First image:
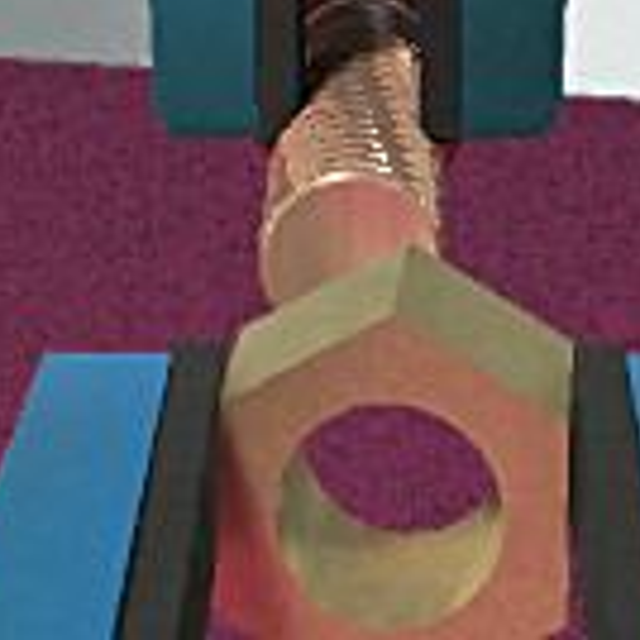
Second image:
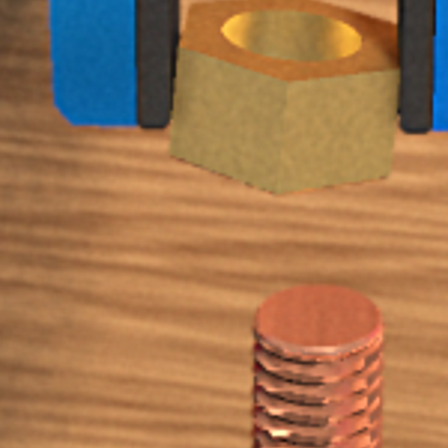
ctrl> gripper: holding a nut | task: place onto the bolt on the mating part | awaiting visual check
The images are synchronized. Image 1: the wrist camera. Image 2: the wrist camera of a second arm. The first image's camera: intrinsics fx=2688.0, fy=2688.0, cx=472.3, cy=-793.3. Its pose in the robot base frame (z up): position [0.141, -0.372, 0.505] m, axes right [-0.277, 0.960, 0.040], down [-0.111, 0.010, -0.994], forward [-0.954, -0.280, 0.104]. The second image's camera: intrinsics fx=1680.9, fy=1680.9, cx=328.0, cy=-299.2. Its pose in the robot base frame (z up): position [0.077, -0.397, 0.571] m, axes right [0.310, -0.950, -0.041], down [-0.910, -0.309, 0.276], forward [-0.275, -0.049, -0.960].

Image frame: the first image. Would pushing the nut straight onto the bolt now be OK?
No. Tilt the nut's back end 5.1° right, pivoting on its leading end. Shift the nut 0.003 m left and 0.003 m toward the camera. Then push it straight on.
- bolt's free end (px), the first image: (351, 263)
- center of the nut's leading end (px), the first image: (406, 427)
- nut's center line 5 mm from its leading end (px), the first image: (396, 478)
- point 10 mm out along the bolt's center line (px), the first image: (346, 349)
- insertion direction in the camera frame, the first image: [-0.02, -0.03, 1.00]
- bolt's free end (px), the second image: (318, 314)
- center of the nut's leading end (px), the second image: (281, 142)
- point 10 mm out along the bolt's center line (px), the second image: (320, 187)
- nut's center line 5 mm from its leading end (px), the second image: (287, 79)
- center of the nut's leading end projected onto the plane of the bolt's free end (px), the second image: (279, 294)
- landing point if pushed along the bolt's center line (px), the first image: (407, 317)

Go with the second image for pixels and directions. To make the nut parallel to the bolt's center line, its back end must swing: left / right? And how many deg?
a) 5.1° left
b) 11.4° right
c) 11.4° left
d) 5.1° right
a

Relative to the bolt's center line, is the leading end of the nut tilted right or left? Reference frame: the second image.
left
